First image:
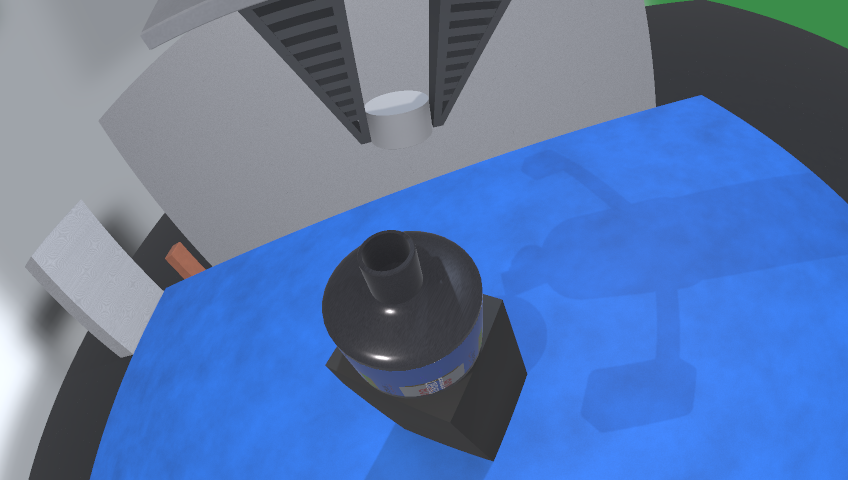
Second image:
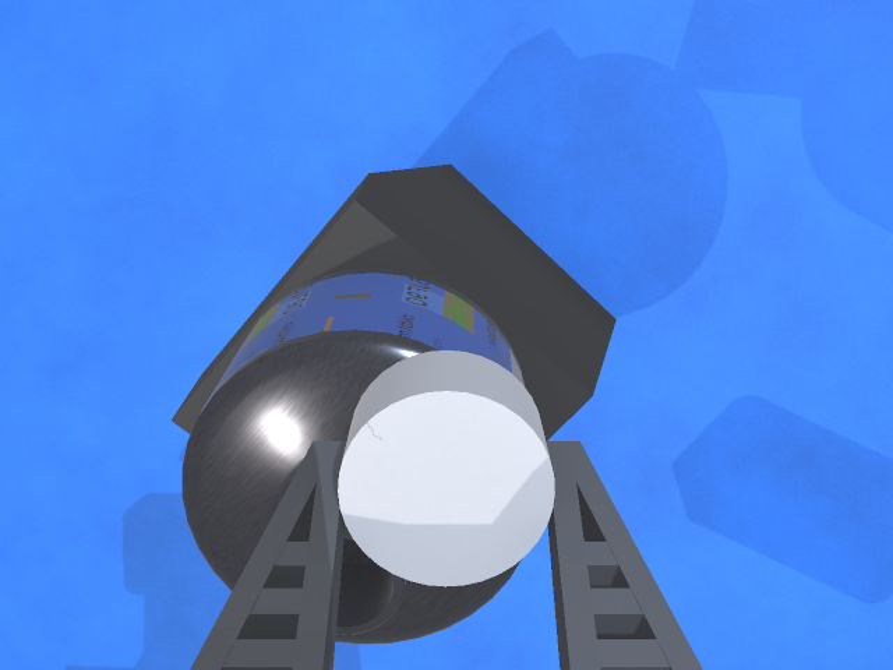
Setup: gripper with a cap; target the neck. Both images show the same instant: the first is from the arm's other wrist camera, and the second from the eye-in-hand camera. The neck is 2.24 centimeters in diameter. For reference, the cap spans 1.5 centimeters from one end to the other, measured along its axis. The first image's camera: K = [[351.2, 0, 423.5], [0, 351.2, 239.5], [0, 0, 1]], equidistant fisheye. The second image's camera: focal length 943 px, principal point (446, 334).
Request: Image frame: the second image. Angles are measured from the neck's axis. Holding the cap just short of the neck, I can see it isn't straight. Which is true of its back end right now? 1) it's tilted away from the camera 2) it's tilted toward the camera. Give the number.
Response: 2

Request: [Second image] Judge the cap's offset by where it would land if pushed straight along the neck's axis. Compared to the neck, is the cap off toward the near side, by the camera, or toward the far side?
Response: Toward the near side, 42.4 mm.

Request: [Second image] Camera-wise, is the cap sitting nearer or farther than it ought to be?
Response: nearer

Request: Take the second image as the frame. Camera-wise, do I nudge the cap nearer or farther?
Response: farther

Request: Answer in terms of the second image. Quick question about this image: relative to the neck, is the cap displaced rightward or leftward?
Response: It's displaced rightward.

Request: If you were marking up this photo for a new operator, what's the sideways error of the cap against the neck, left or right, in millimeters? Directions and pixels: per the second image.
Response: Right, 12.3 mm
